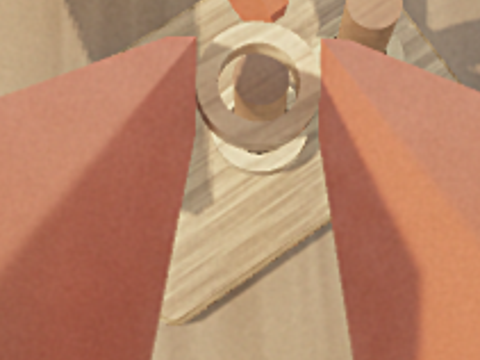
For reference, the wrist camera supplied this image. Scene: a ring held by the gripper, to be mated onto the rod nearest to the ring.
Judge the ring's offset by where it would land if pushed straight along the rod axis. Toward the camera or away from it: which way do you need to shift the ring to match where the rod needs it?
Away
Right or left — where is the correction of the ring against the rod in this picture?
Right
